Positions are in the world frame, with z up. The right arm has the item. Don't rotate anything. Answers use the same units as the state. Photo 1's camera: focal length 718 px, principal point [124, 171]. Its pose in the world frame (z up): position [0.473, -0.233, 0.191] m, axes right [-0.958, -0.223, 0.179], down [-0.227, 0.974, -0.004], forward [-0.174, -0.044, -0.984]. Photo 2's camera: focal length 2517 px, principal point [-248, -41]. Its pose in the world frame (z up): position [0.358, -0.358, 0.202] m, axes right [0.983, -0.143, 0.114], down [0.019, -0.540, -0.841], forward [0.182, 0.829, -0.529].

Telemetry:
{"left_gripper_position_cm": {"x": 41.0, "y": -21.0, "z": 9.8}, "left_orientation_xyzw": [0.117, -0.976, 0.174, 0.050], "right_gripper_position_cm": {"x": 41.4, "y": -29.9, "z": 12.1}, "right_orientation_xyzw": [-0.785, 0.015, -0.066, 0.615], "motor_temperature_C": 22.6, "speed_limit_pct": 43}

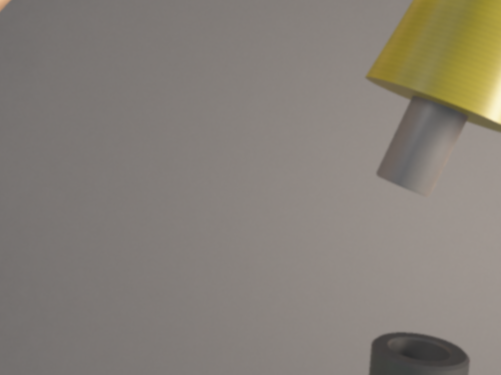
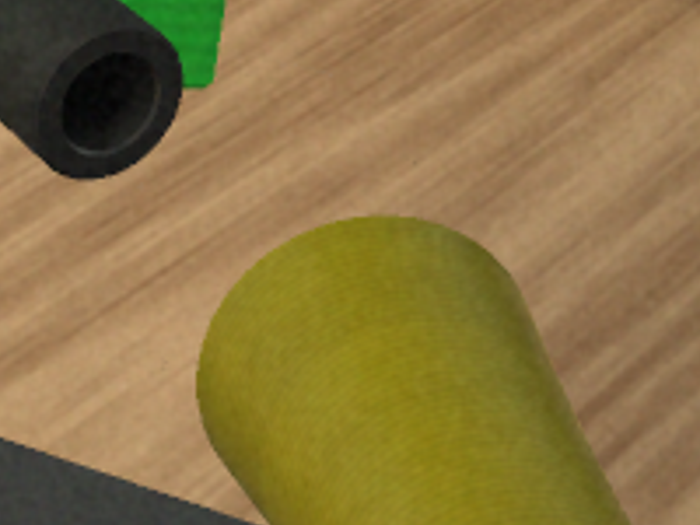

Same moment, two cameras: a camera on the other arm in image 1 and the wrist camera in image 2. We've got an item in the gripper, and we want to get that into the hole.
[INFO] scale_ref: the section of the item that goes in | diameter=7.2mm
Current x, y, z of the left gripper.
{"x": 41.0, "y": -21.0, "z": 9.8}
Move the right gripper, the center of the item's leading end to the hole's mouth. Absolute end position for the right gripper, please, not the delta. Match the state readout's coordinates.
{"x": 40.6, "y": -27.9, "z": 12.0}
